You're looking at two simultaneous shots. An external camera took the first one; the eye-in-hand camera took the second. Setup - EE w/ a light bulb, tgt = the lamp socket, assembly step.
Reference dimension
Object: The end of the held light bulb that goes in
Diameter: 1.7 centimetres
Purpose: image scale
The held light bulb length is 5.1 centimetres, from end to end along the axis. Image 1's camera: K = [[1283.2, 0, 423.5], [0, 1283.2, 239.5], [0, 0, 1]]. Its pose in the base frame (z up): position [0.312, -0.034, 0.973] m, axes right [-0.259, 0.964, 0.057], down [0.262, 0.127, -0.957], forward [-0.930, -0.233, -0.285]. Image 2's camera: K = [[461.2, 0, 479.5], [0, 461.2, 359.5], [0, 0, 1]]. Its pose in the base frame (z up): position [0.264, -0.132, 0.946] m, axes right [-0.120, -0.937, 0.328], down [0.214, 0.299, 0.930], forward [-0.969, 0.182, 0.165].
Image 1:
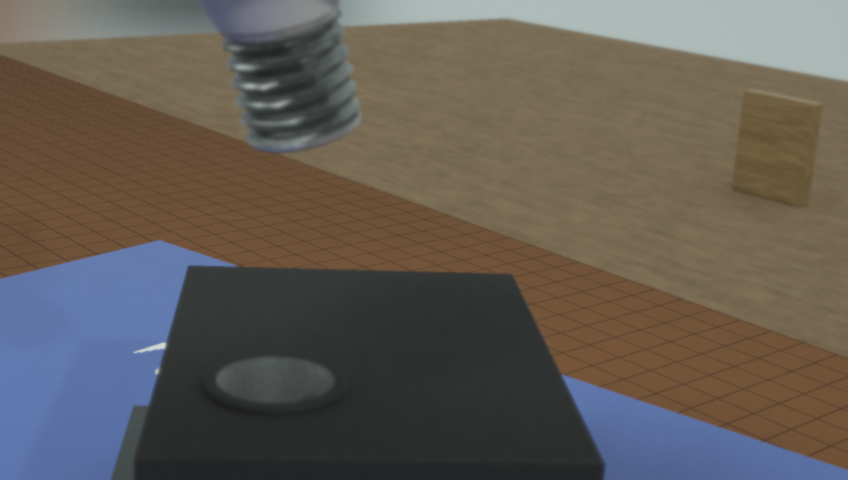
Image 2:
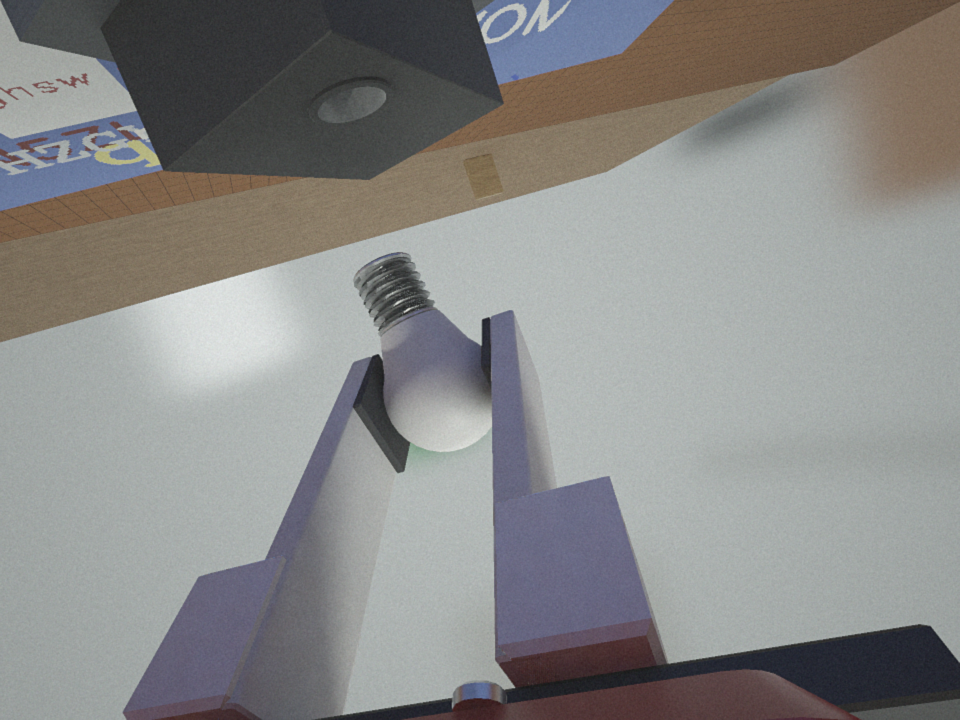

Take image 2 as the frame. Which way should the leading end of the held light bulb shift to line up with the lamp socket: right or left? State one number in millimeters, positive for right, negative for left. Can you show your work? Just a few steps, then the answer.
Leading end at (381, 268), lamp socket at (352, 105)
Gap along the axis ≈ 41.1 mm
Pushed straight in, it lands at (320, 106)
Its miss has a component of 30.2 px left
Scale that way ≈ 4.01 px/mm
Offset = 30.2 / 4.01 = 7.5 mm
=> 7.5

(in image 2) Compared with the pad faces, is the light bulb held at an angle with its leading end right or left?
Left

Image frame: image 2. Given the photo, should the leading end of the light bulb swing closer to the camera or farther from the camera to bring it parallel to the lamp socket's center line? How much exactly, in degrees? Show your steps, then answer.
If it were straight, the light bulb would be seen about 85° from end-on
It's seen about 70° from end-on
Its back end leans 85 - 70 = 15° closer to the camera, so its leading end points farther from the camera
=> Closer, 15°

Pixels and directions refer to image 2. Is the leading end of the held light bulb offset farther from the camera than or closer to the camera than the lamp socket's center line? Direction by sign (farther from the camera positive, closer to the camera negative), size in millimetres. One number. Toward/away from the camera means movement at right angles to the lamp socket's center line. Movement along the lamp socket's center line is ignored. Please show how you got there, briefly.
Image 2: leading end at (381, 268), lamp socket at (352, 105)
Image 1: leading end at (304, 130), lamp socket at (275, 379)
Let g be the gap along the axis, d the offset away from image 2's camera, and s the offset to the right in image 2
s ≈ -7.5 mm
In image 2 it looks 36.3 mm out along the axis: 0.93 g + 0.37 d + 0.01 s = 36.3
In image 1 it looks 3.1 mm across the axis (right is positive): 0.6 d - 0.8 s = 3.1
Solving: g = 41.0 mm, d = -4.8 mm
=> -4.8
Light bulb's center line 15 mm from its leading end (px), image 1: (281, 27)
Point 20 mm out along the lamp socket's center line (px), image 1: (278, 255)
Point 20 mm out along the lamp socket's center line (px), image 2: (380, 183)
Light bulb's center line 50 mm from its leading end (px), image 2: (469, 441)
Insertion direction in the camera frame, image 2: [-0.33, -0.93, -0.16]
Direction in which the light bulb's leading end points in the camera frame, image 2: [-0.46, -0.89, 0.08]
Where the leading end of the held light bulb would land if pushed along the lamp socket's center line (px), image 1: (296, 401)

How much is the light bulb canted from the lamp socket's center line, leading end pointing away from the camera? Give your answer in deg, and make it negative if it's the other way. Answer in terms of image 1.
8

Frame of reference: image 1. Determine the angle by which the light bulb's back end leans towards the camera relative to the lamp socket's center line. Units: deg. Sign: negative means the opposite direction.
8
